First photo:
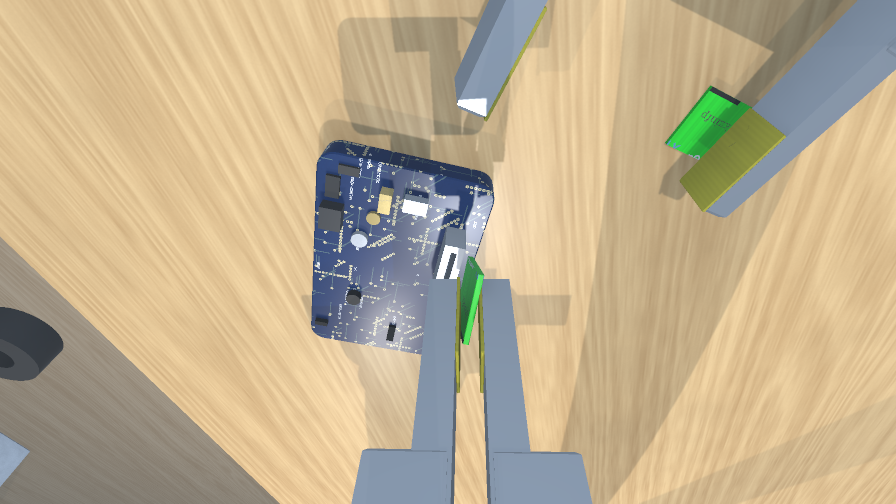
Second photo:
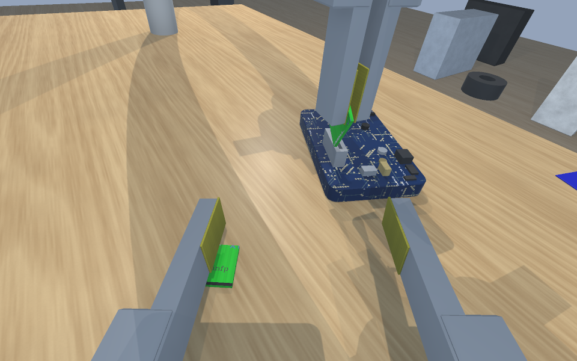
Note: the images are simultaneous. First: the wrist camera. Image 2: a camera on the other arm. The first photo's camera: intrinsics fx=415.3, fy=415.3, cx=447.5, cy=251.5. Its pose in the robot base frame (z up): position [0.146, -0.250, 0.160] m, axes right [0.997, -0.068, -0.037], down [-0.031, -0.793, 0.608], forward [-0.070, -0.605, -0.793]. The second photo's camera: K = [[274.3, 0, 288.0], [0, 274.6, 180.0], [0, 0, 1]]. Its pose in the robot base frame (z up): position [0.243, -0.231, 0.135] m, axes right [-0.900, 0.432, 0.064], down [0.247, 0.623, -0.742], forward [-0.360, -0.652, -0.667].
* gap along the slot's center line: 10 mm
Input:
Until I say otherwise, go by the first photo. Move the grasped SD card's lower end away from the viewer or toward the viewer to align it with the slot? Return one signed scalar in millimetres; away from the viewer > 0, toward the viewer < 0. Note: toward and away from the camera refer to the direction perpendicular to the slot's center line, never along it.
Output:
4
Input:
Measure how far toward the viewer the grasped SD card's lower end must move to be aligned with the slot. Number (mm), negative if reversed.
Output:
-4
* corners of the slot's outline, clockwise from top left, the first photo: (450, 252), (456, 253), (444, 296), (438, 295)
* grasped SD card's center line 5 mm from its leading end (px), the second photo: (334, 127)
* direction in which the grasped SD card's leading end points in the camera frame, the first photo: [-0.05, -0.17, 0.98]
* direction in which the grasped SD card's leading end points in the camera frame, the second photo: [-0.15, 0.34, 0.93]
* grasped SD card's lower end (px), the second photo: (332, 131)
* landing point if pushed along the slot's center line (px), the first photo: (464, 269)
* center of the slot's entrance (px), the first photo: (447, 275)
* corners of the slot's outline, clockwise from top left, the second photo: (329, 130), (333, 130), (342, 148), (339, 149)
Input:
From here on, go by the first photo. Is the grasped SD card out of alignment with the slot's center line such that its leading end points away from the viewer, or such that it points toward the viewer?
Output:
away
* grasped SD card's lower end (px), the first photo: (464, 285)
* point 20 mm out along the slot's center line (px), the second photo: (341, 114)
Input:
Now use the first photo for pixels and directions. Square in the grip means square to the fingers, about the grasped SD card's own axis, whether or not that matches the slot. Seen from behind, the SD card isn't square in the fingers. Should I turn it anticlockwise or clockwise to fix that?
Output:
anticlockwise
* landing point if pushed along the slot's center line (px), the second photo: (329, 143)
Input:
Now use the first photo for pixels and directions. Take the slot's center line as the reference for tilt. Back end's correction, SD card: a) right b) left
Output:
b
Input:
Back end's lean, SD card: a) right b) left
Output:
a
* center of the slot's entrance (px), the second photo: (336, 139)
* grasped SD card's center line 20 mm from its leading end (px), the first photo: (469, 299)
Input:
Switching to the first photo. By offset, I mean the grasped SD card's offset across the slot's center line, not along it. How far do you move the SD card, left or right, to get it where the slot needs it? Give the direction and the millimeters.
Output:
7 mm left
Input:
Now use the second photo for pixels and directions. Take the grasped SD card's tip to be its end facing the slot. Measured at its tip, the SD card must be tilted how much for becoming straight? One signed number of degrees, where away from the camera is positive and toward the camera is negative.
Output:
-26°
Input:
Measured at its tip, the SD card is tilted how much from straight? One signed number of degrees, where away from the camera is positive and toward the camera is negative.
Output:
+26°
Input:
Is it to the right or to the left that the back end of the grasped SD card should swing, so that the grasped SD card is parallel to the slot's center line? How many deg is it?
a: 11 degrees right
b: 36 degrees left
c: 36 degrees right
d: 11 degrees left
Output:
d
